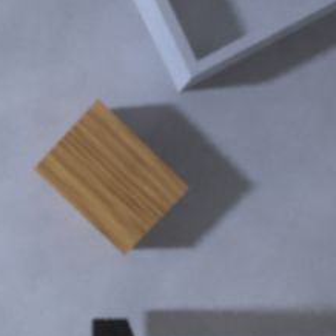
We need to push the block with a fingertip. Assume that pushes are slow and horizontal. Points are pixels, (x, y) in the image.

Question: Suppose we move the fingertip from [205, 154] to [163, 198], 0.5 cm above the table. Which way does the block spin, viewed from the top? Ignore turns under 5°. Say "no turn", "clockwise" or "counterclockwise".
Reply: clockwise
